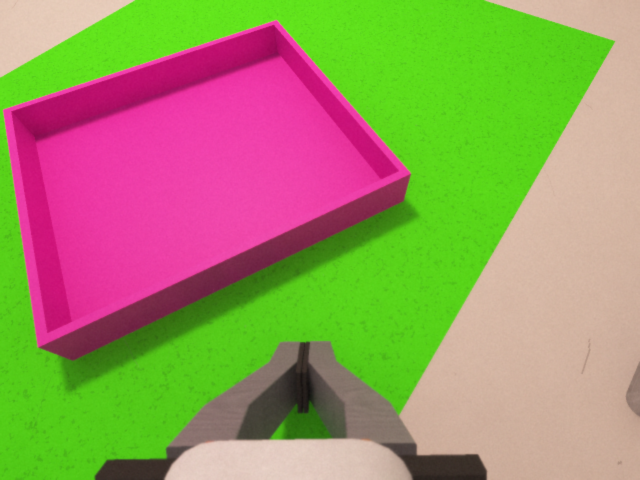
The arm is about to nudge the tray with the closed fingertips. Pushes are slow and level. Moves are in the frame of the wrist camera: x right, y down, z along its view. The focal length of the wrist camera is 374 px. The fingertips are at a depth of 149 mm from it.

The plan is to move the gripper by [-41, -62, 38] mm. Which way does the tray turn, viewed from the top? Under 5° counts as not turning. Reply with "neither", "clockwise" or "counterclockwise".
neither

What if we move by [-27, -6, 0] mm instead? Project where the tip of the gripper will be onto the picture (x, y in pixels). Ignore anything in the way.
[237, 344]

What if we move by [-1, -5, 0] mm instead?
[303, 347]

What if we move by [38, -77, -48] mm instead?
[441, 131]
